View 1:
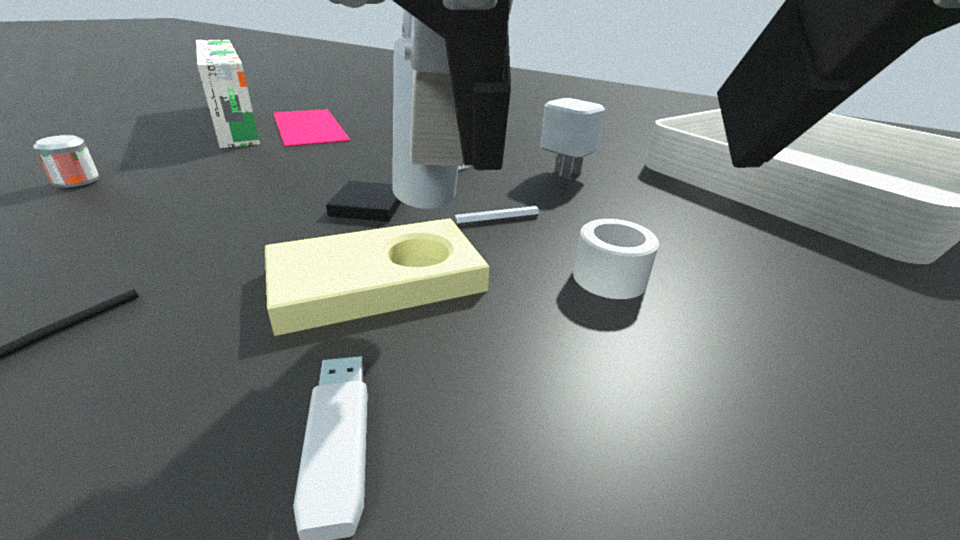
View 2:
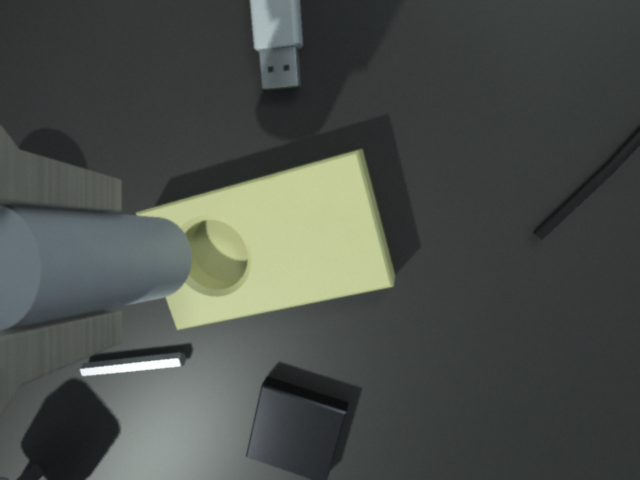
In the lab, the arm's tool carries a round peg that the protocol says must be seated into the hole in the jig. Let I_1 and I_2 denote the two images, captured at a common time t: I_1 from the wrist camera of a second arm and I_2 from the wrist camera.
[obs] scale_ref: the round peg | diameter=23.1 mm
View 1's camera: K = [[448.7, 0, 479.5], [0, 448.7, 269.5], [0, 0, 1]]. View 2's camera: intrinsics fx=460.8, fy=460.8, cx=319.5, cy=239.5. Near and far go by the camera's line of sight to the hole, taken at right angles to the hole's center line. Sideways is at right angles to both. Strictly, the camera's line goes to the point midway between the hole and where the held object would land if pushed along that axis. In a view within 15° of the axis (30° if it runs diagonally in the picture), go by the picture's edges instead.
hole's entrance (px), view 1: (418, 248)
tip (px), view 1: (424, 189)
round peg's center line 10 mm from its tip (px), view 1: (425, 165)
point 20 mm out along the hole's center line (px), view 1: (416, 204)
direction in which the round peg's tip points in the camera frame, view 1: [-0.14, 0.70, 0.70]
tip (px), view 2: (155, 257)
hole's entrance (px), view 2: (211, 256)
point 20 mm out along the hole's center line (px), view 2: (183, 273)
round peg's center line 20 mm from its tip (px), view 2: (105, 260)
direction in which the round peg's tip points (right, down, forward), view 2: [0.27, 0.00, 0.96]
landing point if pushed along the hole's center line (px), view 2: (201, 234)
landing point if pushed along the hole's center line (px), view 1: (426, 258)
